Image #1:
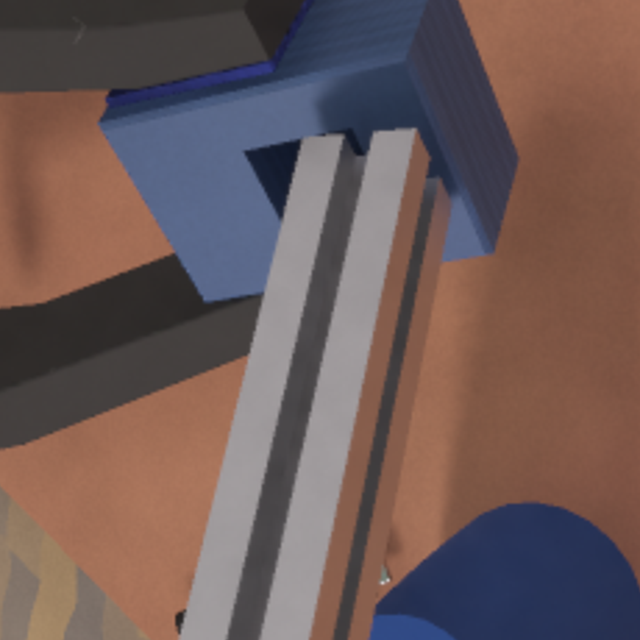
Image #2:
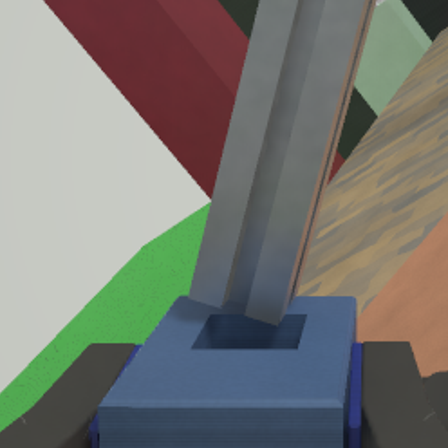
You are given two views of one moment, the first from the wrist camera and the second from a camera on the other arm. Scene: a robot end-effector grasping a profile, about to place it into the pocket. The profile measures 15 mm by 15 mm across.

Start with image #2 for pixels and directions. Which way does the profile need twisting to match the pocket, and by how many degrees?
Counterclockwise, 6°
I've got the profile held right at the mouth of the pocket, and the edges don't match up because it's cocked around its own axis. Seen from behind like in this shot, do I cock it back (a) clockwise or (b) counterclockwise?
b
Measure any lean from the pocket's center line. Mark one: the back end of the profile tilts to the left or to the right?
right
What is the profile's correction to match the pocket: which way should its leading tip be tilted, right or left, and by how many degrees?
Right, 15 degrees
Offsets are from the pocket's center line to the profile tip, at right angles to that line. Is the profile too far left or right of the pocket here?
left
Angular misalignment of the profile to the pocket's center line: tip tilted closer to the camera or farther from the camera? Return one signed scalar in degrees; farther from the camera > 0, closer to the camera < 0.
7
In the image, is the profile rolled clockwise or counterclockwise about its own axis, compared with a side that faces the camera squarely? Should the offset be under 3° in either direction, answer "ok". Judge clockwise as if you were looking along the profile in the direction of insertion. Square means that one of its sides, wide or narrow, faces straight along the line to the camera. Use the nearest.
Clockwise
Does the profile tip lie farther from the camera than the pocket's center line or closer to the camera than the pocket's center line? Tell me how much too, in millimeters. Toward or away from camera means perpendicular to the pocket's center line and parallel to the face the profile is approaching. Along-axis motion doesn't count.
Farther, 10.4 mm
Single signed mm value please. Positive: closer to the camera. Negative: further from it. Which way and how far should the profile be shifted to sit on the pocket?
10.4
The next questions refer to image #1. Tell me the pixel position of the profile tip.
[379, 171]
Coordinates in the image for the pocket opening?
[321, 189]
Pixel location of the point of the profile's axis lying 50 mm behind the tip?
[300, 529]
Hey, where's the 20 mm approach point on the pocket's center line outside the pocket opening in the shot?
[281, 288]
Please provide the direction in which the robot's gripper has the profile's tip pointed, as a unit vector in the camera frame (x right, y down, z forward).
[0.17, -0.90, 0.40]
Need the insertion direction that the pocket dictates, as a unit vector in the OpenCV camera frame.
[0.20, -0.75, 0.63]
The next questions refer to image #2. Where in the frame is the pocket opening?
[251, 331]
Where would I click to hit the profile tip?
[245, 295]
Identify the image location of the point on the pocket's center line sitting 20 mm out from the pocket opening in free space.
[248, 205]
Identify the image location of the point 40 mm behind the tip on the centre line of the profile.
[304, 63]
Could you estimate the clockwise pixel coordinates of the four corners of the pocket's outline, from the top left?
[210, 314], [307, 314], [297, 349], [190, 349]
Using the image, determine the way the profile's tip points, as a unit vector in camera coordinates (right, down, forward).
[-0.27, 0.94, 0.23]
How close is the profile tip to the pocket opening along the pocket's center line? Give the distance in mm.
2.5 mm
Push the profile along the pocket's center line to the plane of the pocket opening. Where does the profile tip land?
[245, 310]
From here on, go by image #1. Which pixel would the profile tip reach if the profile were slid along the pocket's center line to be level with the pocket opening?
[383, 159]
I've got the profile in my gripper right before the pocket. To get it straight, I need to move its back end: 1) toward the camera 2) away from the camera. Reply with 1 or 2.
1
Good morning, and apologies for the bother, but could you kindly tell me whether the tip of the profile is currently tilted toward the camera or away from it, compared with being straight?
Toward
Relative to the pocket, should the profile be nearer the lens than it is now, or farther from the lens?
Farther
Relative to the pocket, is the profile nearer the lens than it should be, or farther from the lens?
Nearer
